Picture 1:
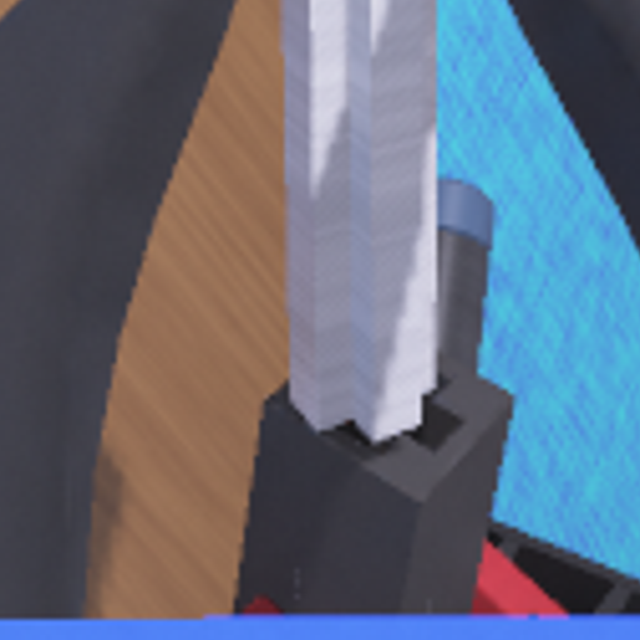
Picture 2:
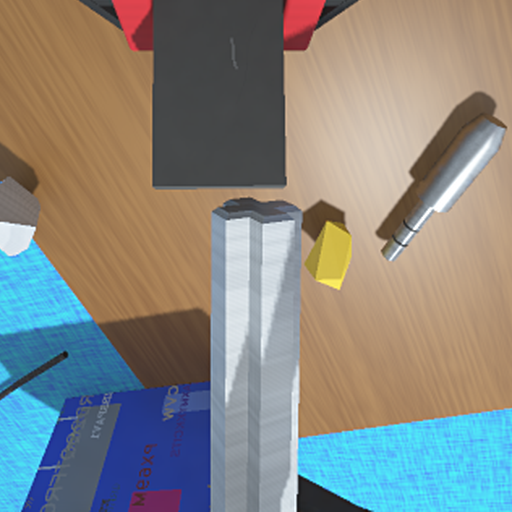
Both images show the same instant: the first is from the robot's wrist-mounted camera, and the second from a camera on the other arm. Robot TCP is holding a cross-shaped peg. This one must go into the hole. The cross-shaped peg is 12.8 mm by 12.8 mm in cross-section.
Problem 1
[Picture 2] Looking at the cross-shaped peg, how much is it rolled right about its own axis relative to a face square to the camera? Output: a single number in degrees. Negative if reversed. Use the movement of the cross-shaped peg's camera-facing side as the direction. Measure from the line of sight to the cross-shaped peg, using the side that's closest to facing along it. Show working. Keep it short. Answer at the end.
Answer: Across its tip, its midline runs from (223, 209) to (288, 202)
Square to the camera, that would run from (220, 205) to (294, 206)
So it's rolled about 29° right
Answer: 29
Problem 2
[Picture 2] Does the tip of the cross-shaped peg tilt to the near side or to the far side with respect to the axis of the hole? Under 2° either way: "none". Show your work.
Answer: Tip at (256, 206)
30 mm back along its center line: (254, 393)
If it were straight, that would be at (259, 413)
The difference has a component of 16.4 px to the far side
At about 3.09 px/mm, that's 16.4 / 3.09 = 5.3 mm
Its rear end leans asin(5.3 / 30) = 10° that way, so its tip points to the near side
Answer: near side
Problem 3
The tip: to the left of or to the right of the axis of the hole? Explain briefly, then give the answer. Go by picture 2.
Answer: Tip at (256, 206), hole at (220, 186)
Gap along the axis ≈ 2.9 mm
Pushed straight in, it lands at (256, 186)
Its miss has a component of 35.6 px right
Scale that way ≈ 6.57 px/mm
Offset = 35.6 / 6.57 = 5.4 mm
Answer: right
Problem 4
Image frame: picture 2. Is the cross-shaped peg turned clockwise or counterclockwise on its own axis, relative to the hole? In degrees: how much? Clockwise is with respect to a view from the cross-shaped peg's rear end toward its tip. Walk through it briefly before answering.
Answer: Across its tip, its midline runs from (223, 209) to (288, 202)
Matched to the hole, that would run from (219, 205) to (293, 206)
So it's rolled about 27° clockwise
Answer: 27° clockwise
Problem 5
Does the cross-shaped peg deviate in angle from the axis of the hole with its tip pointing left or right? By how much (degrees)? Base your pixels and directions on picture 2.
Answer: 1° right
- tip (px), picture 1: (362, 401)
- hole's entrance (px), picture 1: (391, 396)
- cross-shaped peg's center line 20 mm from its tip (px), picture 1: (361, 212)
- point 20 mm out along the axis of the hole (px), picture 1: (421, 228)
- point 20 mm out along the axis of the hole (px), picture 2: (221, 322)
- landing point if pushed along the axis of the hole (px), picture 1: (358, 425)
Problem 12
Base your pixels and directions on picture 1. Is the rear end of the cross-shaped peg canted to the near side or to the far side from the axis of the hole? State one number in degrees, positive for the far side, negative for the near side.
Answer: 5
